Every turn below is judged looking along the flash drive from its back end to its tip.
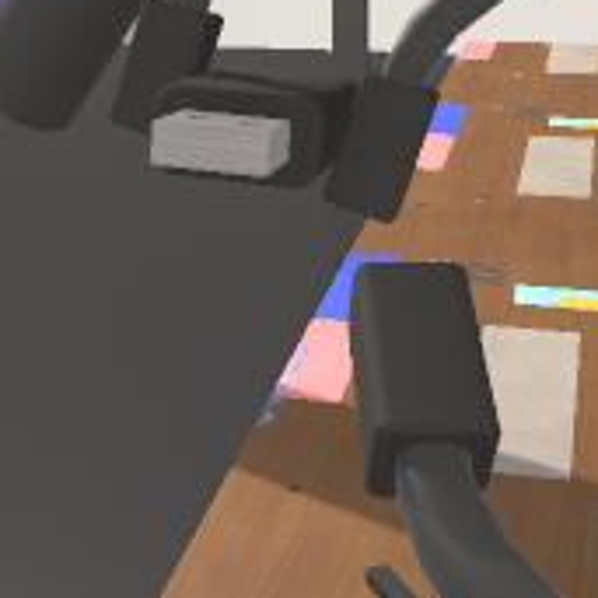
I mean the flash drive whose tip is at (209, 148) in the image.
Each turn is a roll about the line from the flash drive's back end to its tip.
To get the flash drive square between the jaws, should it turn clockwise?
no
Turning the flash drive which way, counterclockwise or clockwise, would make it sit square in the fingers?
counterclockwise
